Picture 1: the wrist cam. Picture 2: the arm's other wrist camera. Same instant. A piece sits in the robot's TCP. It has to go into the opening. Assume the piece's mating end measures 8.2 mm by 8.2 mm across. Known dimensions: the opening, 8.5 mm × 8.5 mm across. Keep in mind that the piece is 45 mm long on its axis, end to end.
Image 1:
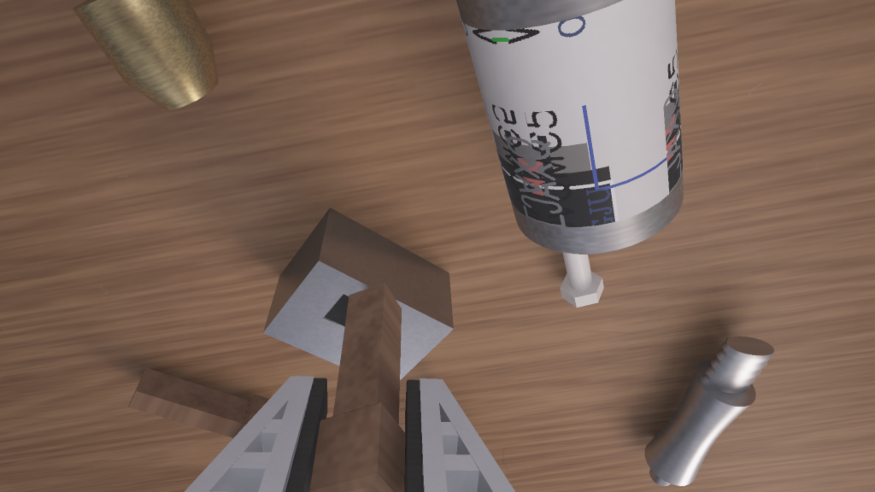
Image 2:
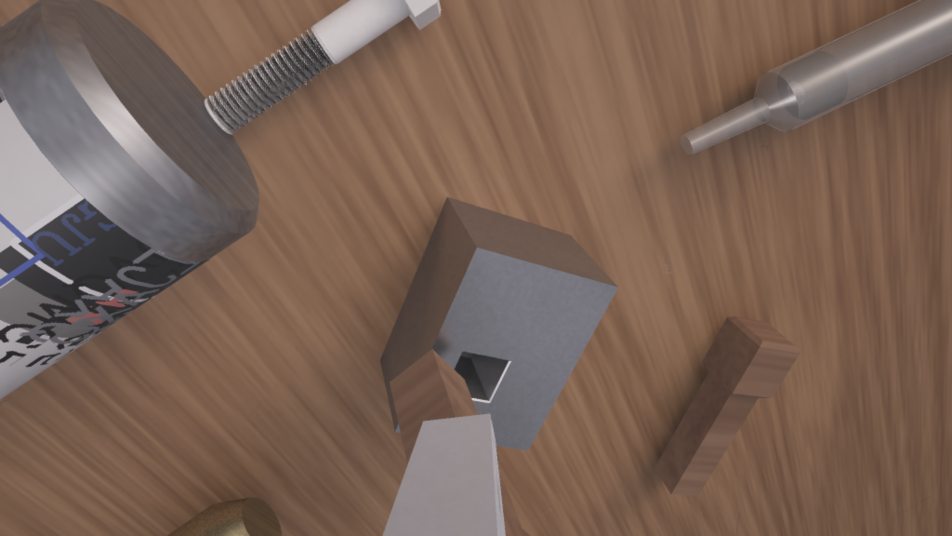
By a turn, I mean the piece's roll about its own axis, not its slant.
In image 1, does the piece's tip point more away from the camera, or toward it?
Away
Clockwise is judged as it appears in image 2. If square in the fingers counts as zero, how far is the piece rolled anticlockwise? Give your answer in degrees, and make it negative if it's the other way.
+27
